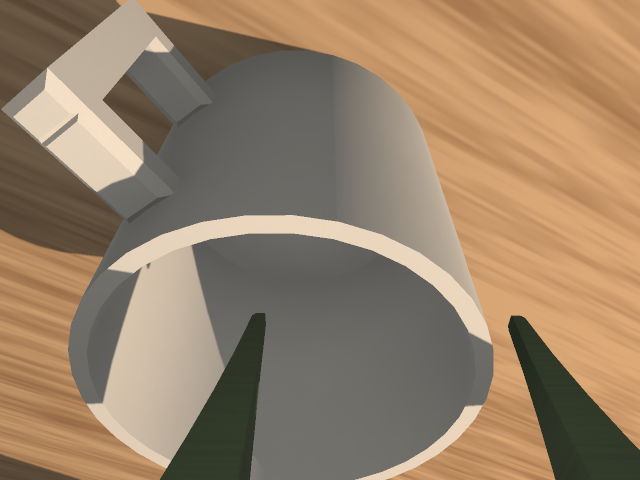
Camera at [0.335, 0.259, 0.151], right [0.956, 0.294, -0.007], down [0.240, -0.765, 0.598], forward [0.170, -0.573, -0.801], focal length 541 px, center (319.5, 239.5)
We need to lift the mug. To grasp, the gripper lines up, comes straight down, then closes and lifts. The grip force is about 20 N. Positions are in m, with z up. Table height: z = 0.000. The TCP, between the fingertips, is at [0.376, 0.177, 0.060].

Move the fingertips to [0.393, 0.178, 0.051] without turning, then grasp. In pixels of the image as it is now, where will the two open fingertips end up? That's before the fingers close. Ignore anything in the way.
[332, 303] and [557, 305]

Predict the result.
It's held firmly, and lifts cleanly.
